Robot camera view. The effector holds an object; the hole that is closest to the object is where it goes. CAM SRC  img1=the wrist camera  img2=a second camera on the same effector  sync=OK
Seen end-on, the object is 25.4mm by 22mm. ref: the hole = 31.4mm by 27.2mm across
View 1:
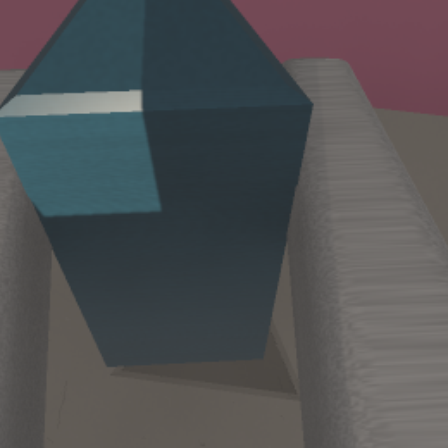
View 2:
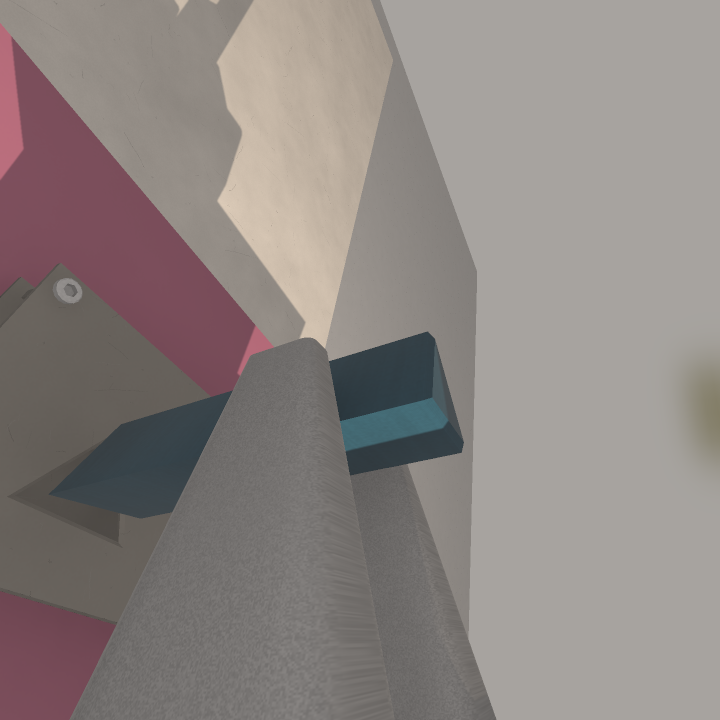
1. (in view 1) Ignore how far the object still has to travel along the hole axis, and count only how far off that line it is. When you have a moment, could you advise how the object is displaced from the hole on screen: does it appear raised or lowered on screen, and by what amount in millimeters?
Raised, 0.9 mm
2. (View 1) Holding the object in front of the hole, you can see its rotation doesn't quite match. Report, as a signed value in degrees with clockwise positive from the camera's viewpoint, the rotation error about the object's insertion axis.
-10 degrees
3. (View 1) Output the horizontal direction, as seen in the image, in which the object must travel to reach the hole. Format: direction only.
right
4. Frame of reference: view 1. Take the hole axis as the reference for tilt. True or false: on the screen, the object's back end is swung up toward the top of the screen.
True
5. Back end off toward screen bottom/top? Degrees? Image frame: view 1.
Toward screen top, 11°
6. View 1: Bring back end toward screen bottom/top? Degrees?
Toward screen bottom, 11°
